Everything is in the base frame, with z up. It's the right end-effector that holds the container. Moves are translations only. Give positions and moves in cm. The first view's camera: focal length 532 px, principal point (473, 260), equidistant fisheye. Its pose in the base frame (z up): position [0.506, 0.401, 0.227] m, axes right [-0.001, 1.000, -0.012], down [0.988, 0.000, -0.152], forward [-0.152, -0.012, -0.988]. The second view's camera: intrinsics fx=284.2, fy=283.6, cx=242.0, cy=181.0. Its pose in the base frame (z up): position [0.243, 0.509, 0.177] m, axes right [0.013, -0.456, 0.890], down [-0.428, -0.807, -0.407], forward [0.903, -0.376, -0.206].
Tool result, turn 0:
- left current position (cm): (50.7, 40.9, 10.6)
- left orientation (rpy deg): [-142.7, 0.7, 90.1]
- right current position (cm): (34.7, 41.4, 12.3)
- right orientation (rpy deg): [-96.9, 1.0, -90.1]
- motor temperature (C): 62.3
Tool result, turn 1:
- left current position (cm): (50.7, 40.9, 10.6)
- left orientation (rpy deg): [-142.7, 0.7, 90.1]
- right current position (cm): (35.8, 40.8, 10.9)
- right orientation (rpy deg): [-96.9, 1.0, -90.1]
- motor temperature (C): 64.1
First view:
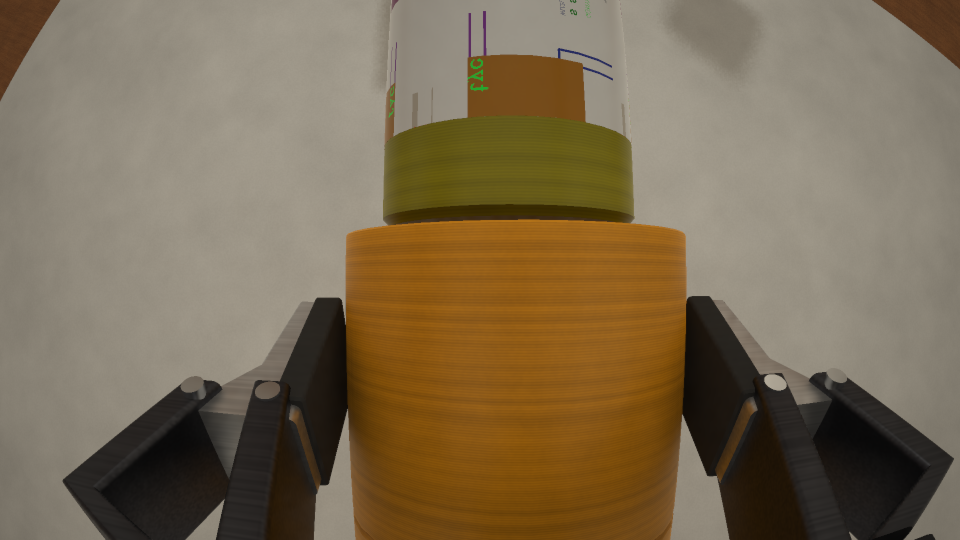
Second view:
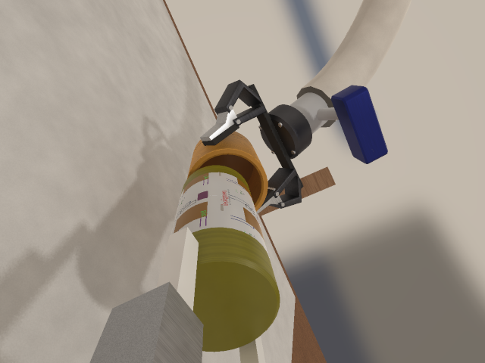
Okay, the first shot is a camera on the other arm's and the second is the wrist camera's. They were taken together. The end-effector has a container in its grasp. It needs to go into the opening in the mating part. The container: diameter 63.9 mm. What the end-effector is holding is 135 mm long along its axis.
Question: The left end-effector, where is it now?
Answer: (50.7, 40.9, 10.6)
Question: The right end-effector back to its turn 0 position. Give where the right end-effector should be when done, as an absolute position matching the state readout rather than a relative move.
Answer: (34.7, 41.4, 12.3)
